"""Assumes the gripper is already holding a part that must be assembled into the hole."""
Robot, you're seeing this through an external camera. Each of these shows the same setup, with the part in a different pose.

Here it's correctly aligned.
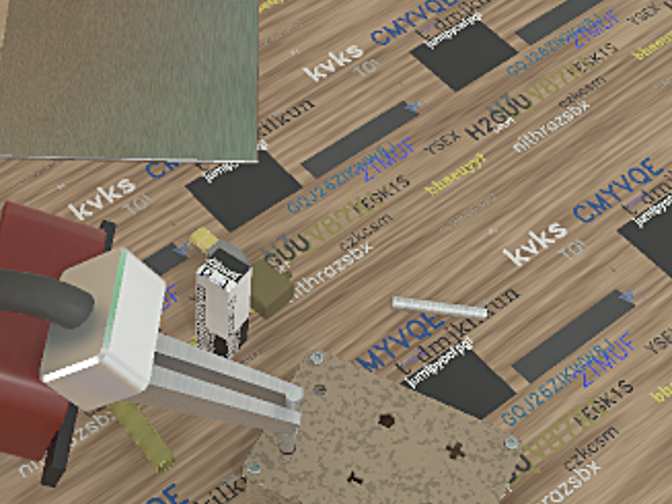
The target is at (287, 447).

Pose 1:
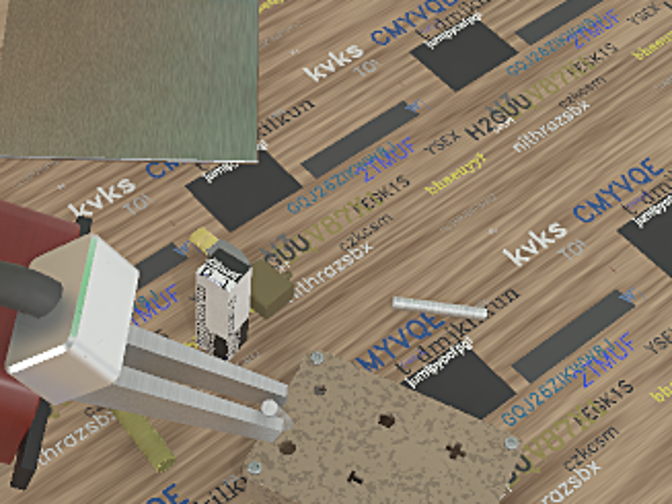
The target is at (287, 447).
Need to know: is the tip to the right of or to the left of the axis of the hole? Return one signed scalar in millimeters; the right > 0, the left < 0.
-2
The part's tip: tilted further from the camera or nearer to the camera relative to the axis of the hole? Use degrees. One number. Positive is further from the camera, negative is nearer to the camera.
23
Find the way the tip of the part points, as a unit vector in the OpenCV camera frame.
[0.19, 0.17, 0.97]

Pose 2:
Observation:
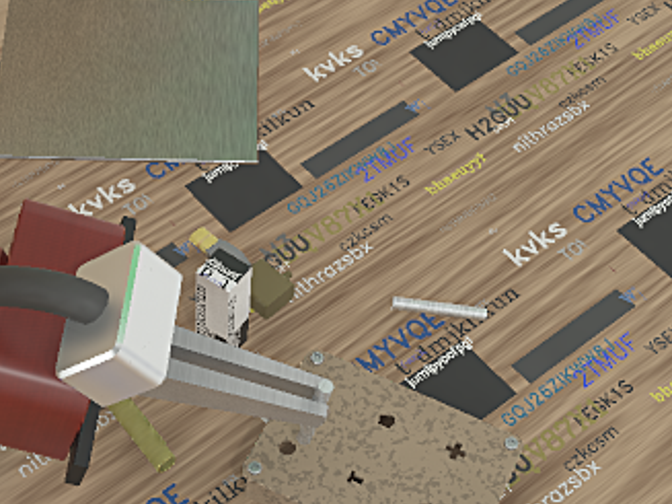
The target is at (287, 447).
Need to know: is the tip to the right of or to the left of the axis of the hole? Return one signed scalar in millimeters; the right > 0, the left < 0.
6
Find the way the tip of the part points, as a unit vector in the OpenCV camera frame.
[-0.14, 0.51, 0.85]

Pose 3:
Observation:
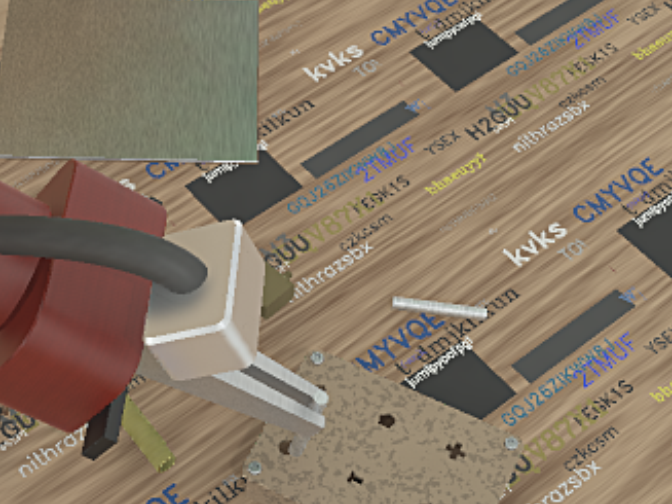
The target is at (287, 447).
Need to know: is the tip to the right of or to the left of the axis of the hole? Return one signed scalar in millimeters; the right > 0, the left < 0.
4
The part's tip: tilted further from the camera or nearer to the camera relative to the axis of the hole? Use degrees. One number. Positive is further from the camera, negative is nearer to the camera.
-3
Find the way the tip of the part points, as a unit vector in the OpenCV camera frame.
[-0.18, 0.53, 0.83]

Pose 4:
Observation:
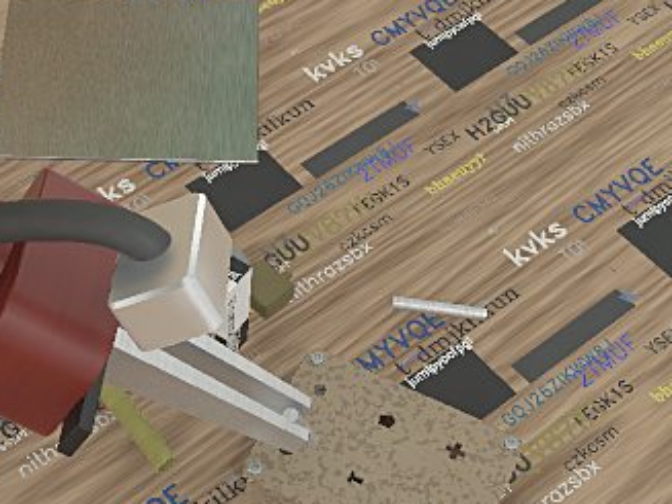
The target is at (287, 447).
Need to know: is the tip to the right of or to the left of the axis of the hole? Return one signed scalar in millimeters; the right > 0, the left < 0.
10
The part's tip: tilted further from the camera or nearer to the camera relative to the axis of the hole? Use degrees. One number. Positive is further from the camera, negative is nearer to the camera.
17
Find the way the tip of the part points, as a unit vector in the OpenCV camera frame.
[0.26, 0.28, 0.92]

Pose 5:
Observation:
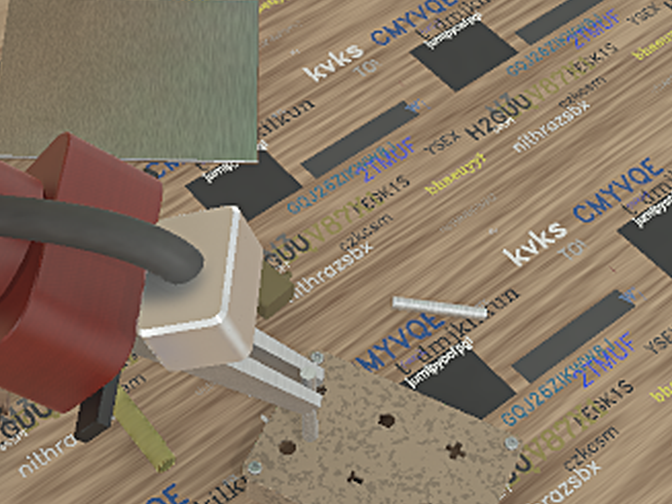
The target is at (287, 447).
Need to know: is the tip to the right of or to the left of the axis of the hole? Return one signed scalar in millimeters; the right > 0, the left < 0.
9
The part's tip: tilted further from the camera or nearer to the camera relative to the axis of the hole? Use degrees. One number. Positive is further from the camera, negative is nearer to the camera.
-5
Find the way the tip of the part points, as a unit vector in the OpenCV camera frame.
[0.07, 0.60, 0.80]

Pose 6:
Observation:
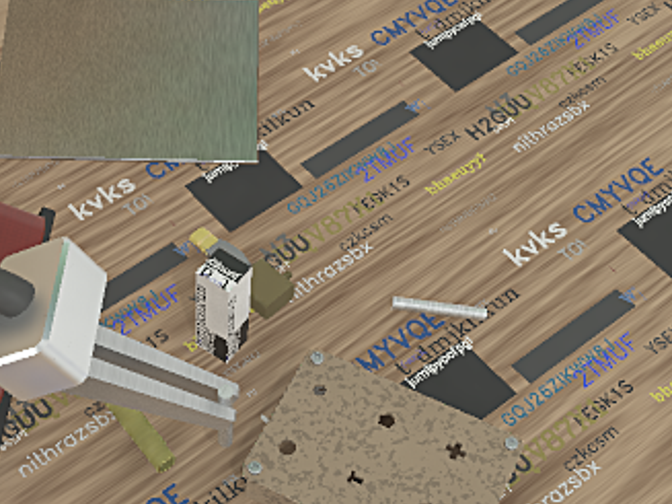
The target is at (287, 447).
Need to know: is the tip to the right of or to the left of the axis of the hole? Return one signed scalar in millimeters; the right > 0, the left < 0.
-26
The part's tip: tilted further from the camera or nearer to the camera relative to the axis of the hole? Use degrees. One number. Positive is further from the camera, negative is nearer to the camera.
2
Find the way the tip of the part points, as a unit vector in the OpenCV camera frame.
[0.00, 0.49, 0.87]

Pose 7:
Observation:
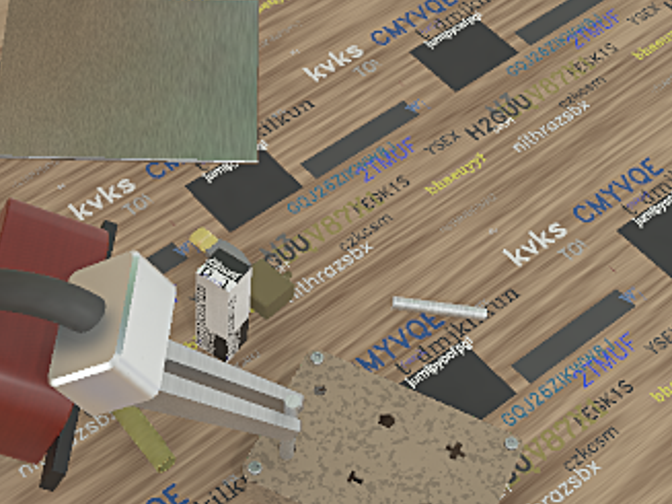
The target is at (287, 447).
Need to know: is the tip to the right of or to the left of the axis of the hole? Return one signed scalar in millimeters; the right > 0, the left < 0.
0
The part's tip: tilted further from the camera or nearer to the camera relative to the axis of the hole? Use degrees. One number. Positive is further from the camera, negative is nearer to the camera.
0
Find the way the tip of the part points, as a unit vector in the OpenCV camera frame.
[-0.01, 0.52, 0.86]
